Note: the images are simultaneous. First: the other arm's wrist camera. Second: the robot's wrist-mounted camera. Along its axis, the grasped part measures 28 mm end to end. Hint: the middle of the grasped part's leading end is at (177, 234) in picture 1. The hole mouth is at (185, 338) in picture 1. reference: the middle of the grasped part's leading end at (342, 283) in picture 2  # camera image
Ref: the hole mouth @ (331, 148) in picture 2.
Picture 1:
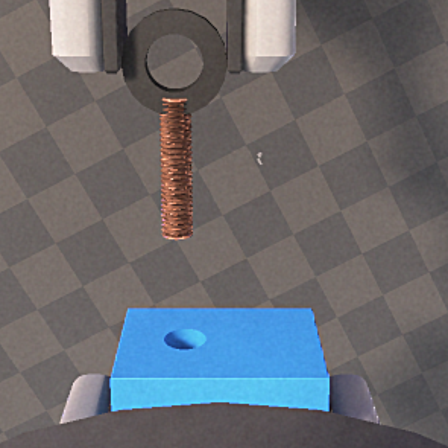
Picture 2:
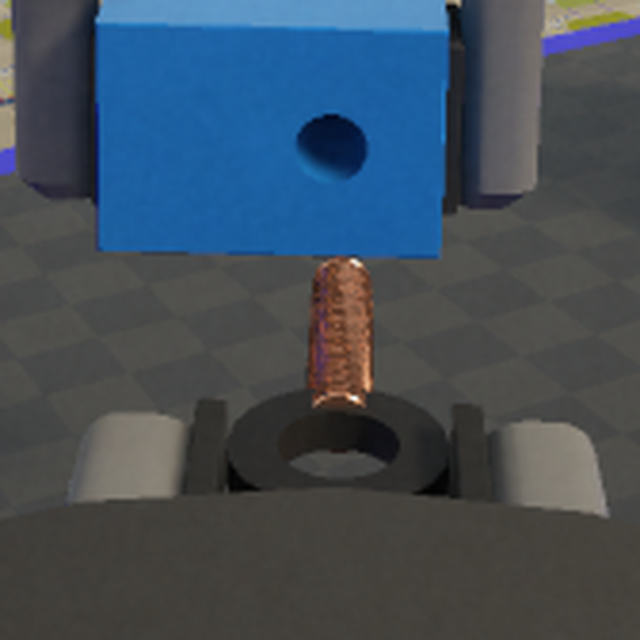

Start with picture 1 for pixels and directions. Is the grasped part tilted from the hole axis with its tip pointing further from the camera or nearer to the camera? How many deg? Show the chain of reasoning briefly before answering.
If it were straight, the grasped part would be seen about 69° from end-on
It's seen about 69° from end-on
Its tail end leans 69 - 69 = 0°
Answer: 0°
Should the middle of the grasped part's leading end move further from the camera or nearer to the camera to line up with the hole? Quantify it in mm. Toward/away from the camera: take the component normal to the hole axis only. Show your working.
Picture 1: tip at (177, 234), hole at (185, 338)
Picture 2: tip at (342, 283), hole at (331, 148)
Let g be the gap along the axis, d the offset away from picture 1's camera, and s the offset to the right in picture 1
s ≈ -0.7 mm
In picture 1 it looks 12.7 mm out along the axis: 0.88 g + 0.48 d = 12.7
In picture 2 it looks 8.7 mm out along the axis: 0.39 g + 0.92 d + 0.07 s = 8.7
Solving: g = 12.0 mm, d = 4.4 mm
Answer: nearer, 4.4 mm
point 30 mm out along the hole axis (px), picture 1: (181, 98)
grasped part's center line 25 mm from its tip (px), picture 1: (174, 31)
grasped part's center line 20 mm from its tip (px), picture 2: (338, 448)
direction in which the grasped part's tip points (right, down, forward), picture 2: [0.00, -0.25, 0.97]
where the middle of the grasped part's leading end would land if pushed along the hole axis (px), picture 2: (343, 206)
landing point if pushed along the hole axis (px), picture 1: (178, 322)
